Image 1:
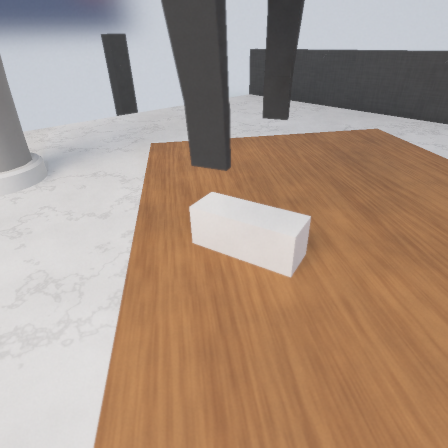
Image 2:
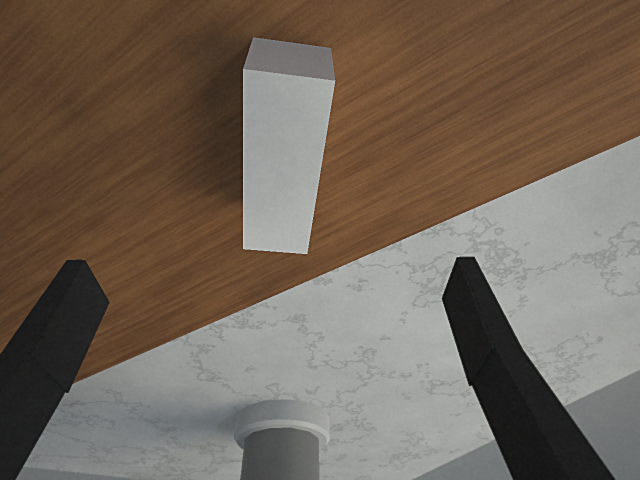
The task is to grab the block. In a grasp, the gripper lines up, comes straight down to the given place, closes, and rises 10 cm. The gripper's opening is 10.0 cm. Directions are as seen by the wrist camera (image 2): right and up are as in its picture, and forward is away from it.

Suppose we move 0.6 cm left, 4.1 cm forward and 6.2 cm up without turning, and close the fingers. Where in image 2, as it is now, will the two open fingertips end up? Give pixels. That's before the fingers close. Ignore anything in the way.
(143, 111) and (400, 111)

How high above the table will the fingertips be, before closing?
1.0 cm

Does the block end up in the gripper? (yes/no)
yes
